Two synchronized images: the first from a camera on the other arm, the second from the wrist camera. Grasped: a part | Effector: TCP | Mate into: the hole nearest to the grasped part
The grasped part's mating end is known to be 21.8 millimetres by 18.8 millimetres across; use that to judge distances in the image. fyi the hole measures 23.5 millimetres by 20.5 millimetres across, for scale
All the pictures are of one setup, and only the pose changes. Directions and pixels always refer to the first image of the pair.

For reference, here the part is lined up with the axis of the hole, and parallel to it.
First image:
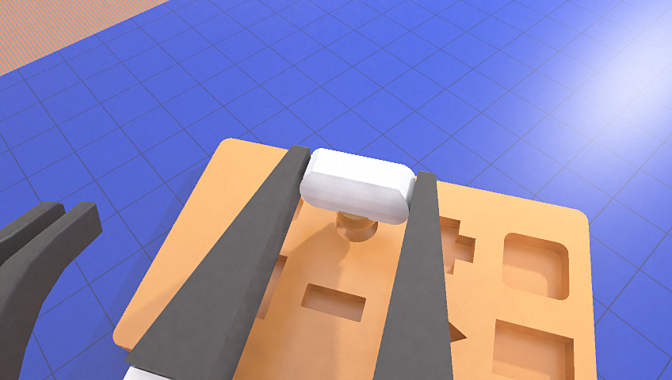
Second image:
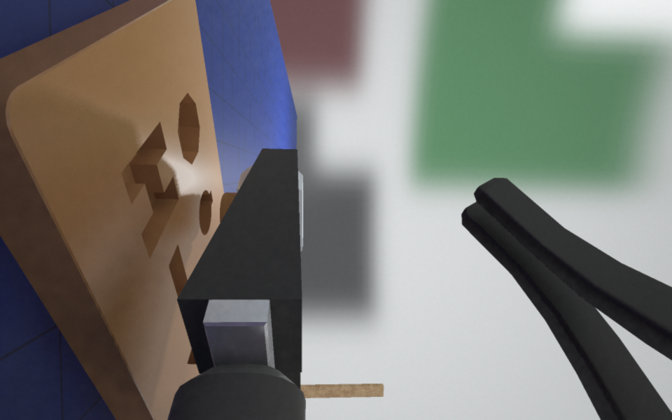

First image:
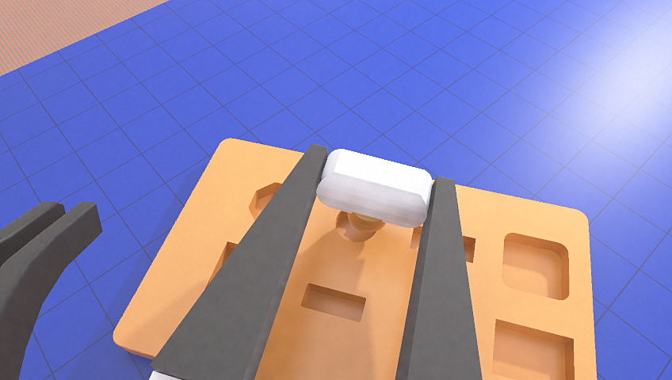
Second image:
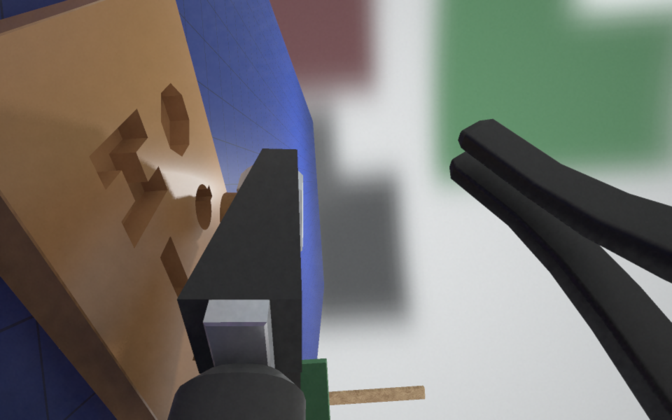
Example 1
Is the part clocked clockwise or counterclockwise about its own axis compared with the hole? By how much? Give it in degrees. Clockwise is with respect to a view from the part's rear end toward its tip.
1° counterclockwise
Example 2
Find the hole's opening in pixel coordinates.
(356, 223)
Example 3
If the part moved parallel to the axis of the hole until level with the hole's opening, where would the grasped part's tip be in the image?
(366, 223)
